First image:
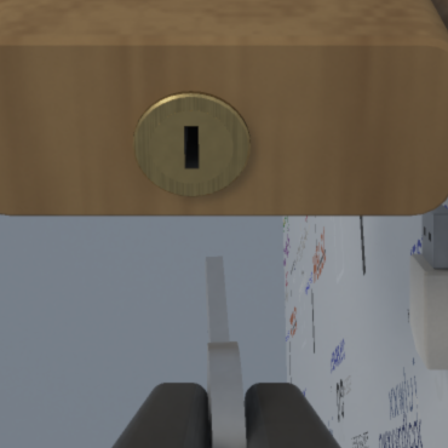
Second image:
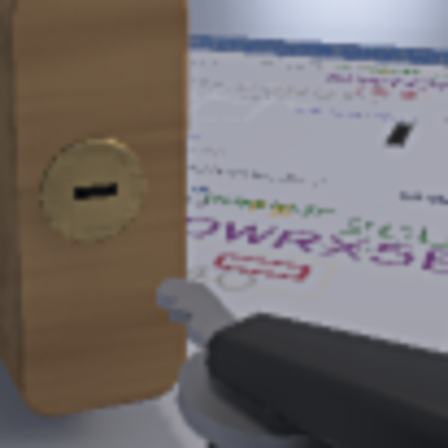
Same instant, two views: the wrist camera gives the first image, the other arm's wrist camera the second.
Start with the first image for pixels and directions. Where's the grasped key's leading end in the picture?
(213, 267)
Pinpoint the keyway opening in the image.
(191, 147)
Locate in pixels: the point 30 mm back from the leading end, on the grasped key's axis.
(224, 440)
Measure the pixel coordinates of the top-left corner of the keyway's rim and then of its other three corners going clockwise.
(183, 125), (198, 125), (199, 168), (184, 168)
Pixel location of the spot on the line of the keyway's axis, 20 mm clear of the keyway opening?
(187, 213)
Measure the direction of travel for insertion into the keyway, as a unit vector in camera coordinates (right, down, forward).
[0.00, -0.39, 0.92]
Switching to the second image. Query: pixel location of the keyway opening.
(95, 191)
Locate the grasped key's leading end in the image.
(172, 285)
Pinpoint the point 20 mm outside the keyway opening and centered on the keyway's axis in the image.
(133, 228)
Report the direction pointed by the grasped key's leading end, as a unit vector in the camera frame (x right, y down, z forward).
[-0.26, -0.29, 0.92]
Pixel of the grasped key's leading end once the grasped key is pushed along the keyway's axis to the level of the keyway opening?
(100, 212)
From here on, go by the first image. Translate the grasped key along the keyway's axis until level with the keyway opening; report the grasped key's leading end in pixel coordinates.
(216, 142)
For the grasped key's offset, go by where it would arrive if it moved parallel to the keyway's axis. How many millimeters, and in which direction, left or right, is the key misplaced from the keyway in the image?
4 mm, right
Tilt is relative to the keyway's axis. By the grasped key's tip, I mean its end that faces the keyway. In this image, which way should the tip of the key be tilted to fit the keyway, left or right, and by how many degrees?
Right, 3 degrees
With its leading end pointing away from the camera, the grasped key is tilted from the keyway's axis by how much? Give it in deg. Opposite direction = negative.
-1
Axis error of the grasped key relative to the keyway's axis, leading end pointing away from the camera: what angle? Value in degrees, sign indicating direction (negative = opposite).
-1
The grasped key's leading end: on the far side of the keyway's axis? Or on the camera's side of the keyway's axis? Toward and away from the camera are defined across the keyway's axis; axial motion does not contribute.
camera's side
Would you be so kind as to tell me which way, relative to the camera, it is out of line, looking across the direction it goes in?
Toward the camera
